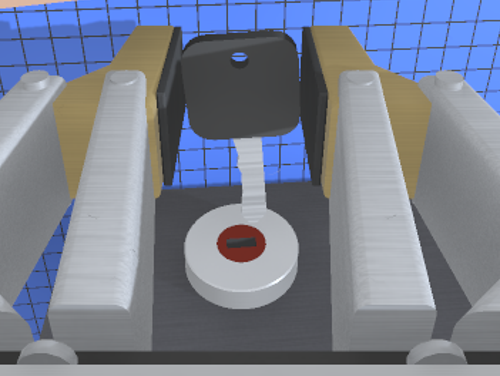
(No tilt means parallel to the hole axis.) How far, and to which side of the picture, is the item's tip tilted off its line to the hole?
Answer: 4.2° to the right

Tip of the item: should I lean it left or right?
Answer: Left.

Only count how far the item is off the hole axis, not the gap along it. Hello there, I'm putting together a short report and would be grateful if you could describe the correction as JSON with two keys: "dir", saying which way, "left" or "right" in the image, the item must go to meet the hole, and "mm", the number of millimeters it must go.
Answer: {"dir": "left", "mm": 3.1}

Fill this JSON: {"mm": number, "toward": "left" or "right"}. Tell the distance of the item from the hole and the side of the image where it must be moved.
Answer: {"mm": 3.1, "toward": "left"}
